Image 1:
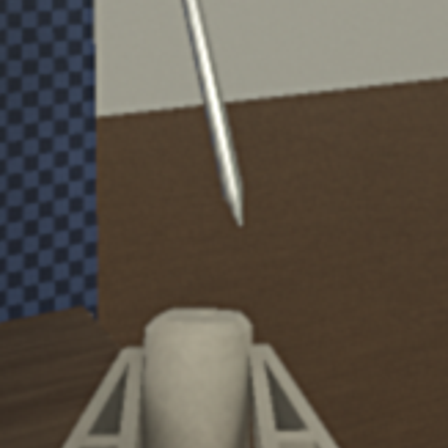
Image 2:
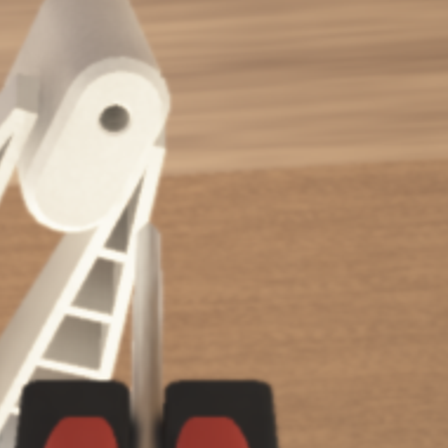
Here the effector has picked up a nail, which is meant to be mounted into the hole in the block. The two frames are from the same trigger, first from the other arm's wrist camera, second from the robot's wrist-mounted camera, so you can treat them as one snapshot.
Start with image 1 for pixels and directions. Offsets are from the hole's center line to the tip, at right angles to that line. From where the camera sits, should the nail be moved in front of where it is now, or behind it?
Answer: behind
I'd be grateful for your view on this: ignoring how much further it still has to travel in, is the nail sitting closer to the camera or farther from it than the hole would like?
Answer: closer
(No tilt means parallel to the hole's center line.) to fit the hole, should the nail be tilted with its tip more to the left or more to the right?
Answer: left
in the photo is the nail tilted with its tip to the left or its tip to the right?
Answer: right
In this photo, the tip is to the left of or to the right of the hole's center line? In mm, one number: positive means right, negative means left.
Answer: 5
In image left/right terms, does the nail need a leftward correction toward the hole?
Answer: Yes
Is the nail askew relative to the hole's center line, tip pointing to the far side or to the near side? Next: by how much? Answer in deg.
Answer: near side, 5°
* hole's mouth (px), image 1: (205, 312)
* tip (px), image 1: (240, 225)
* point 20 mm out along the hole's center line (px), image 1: (208, 164)
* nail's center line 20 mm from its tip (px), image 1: (209, 84)
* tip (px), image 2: (147, 223)
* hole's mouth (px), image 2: (115, 119)
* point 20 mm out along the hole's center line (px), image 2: (145, 202)
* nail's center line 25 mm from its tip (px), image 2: (147, 313)
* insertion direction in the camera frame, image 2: [-0.19, -0.59, 0.78]
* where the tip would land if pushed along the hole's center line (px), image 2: (130, 175)
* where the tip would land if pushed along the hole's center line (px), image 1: (238, 318)
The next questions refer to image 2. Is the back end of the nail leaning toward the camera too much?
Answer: Yes
